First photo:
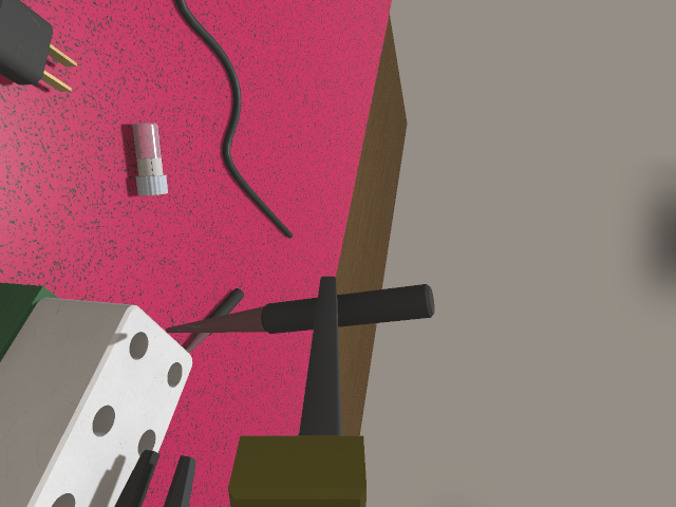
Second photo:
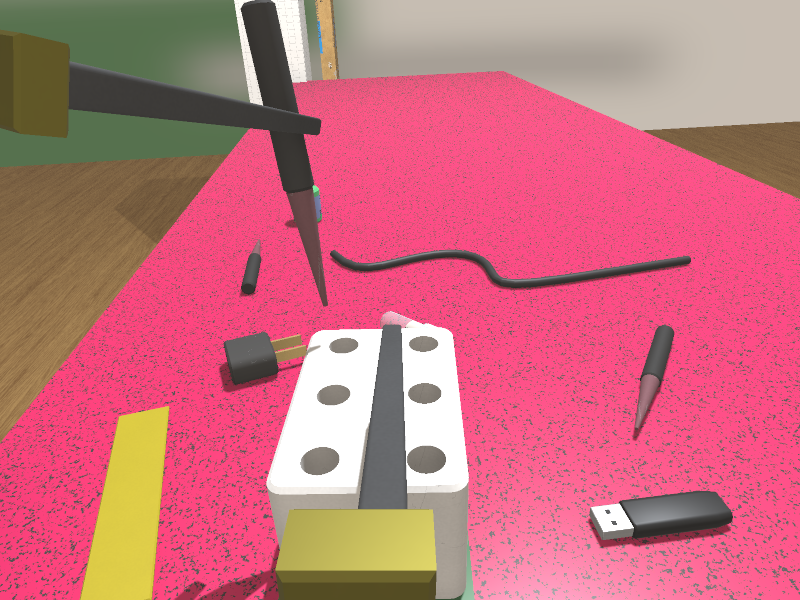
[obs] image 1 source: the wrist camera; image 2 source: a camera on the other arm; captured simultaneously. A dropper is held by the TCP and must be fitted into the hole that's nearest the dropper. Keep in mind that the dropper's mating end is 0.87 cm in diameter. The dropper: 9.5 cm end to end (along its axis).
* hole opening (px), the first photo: [139, 345]
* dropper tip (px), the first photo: [167, 330]
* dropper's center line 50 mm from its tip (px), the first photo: [294, 315]
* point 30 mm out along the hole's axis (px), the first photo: [210, 354]
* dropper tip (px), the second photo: [325, 305]
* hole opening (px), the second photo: [343, 345]
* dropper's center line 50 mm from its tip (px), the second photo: [292, 159]
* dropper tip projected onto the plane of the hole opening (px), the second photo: [329, 338]
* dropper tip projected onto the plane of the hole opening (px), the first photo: [136, 327]
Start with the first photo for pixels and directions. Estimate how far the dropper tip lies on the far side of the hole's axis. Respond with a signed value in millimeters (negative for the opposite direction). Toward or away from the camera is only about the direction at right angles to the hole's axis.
-3
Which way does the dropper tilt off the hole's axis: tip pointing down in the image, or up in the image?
down
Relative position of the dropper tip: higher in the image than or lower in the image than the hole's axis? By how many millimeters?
higher, 7 mm
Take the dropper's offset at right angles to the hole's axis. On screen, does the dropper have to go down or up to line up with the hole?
Down
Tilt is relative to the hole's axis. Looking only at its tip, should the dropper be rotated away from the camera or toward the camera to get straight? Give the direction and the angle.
Toward the camera, 4.0°
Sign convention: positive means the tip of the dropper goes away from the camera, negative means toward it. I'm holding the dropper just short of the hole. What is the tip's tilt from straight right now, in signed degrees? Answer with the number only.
4.0
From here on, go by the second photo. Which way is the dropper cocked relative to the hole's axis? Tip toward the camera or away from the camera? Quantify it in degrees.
toward, 9.0 degrees
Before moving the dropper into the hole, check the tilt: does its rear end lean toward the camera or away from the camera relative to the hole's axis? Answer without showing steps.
away
